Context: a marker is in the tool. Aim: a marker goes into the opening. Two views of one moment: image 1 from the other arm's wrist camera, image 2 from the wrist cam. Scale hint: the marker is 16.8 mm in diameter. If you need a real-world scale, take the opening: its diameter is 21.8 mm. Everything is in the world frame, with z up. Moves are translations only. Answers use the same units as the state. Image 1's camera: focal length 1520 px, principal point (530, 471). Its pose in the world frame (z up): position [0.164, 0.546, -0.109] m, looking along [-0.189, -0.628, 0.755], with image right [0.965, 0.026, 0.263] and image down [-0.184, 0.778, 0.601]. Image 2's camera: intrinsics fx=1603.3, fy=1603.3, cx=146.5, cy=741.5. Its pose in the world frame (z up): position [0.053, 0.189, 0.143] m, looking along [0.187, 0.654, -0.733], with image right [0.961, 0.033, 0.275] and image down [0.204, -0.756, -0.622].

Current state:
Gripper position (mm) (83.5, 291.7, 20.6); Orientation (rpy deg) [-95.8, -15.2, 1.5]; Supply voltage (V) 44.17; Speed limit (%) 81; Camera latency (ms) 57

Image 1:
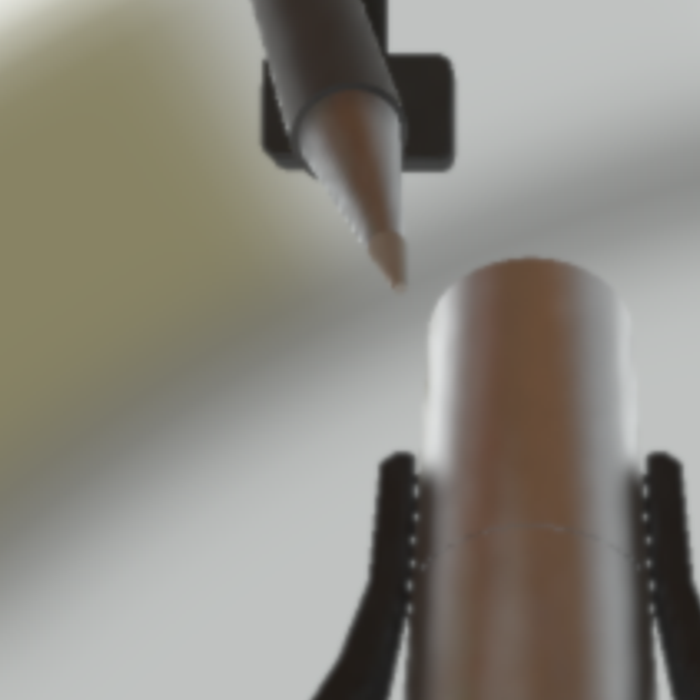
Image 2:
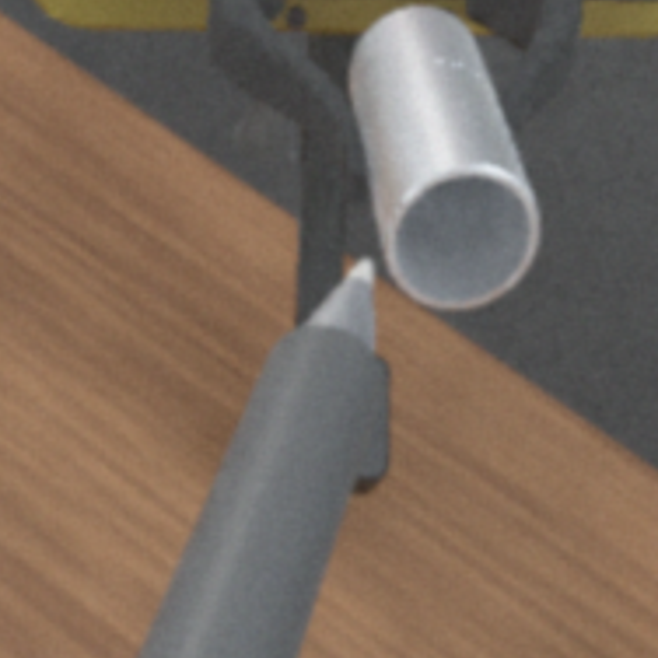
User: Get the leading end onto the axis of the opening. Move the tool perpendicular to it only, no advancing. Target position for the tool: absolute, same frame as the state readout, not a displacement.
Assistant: (99.4, 292.1, 24.3)
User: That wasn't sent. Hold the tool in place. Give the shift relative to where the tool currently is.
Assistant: (0.0, 0.0, 0.0)
